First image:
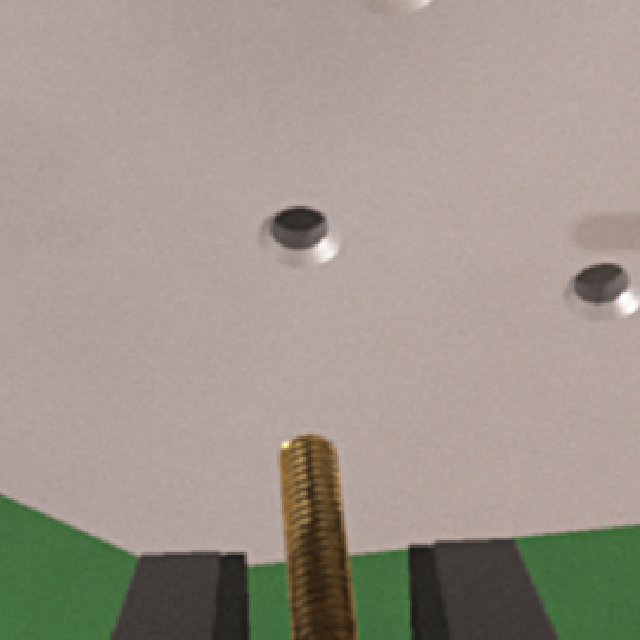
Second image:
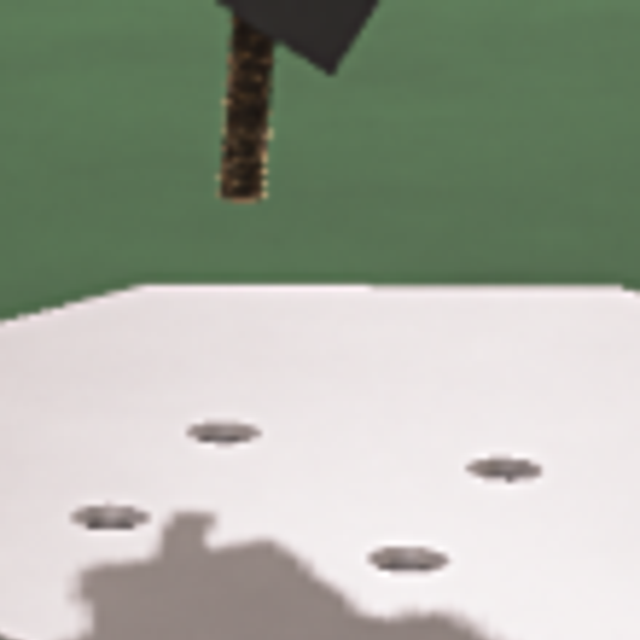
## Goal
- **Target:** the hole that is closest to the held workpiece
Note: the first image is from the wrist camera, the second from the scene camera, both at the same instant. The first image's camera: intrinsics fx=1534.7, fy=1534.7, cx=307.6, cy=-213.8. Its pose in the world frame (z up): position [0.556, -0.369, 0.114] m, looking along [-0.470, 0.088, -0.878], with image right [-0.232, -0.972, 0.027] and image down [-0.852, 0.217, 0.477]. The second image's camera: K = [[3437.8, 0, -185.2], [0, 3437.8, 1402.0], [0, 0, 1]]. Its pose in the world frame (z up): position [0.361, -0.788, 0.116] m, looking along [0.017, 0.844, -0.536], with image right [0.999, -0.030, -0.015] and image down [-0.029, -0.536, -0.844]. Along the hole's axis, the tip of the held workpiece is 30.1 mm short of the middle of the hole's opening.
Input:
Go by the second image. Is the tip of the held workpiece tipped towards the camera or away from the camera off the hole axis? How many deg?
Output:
Away, 3 degrees
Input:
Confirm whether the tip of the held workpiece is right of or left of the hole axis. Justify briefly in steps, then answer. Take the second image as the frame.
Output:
Tip at (240, 196), hole at (223, 432)
Gap along the axis ≈ 30.1 mm
Pushed straight in, it lands at (229, 433)
Its miss has a component of 5.7 px right
Scale that way ≈ 7.66 px/mm
Offset = 5.7 / 7.66 = 0.7 mm
Final answer: Right
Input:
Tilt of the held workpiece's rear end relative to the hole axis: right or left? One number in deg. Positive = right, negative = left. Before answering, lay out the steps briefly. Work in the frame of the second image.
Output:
Tip at (240, 196)
20 mm back along its center line: (253, 31)
If it were straight, that would be at (249, 29)
The difference has a component of 4.2 px right
At about 8.16 px/mm, that's 4.2 / 8.16 = 0.5 mm
Its rear end leans asin(0.5 / 20) = 1° that way, so its tip points left
Final answer: 1
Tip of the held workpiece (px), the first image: (307, 453)
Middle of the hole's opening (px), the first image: (299, 237)
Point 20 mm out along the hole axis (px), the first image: (304, 376)
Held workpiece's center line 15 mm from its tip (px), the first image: (320, 590)
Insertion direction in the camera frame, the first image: [-0.03, -0.48, 0.88]
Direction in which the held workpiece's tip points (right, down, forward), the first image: [-0.08, -0.45, 0.89]
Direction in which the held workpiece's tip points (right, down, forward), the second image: [0.00, 0.81, 0.58]
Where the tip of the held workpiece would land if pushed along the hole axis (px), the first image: (300, 232)
